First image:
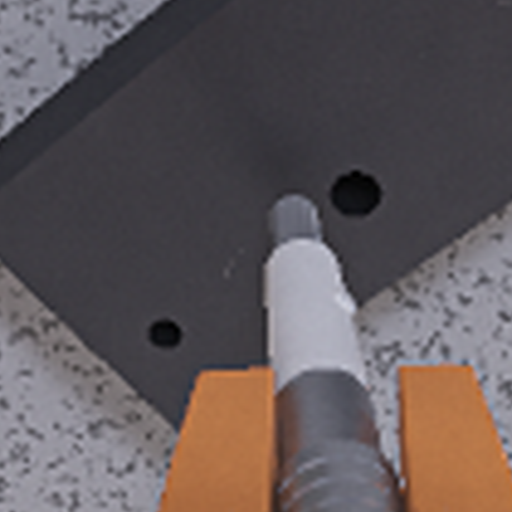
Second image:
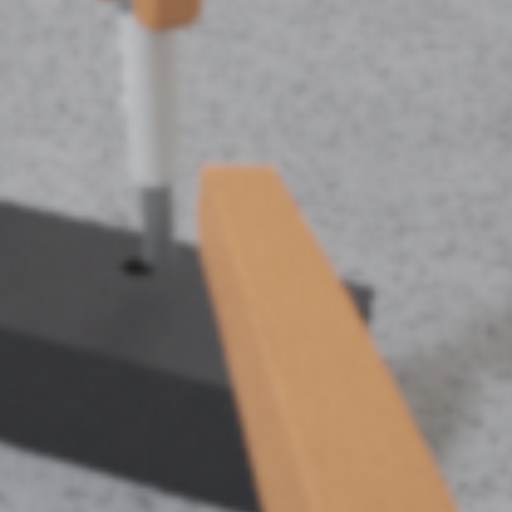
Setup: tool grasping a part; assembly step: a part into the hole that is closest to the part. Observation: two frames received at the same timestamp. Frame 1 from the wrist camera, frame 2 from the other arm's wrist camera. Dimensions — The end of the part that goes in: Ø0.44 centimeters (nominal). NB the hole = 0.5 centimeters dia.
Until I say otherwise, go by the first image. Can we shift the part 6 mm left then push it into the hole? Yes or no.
No. That move goes the wrong way. Tilt the part's tail end 4° left and 3° to the far side, pivoting on its tip. Shift the part 6 mm right. Then push it straight in.
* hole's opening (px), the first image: (355, 194)
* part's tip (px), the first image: (293, 216)
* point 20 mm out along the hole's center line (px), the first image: (361, 296)
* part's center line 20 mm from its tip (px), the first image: (308, 313)
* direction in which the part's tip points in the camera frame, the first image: [-0.11, -0.53, 0.84]
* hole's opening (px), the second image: (137, 267)
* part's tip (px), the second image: (159, 258)
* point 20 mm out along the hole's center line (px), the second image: (142, 138)
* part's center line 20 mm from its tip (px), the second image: (153, 123)
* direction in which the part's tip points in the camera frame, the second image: [0.10, 0.90, 0.43]
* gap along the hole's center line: 4 mm
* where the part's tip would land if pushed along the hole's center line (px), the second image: (158, 286)
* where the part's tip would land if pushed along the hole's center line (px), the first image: (294, 195)
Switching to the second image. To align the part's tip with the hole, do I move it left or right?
left
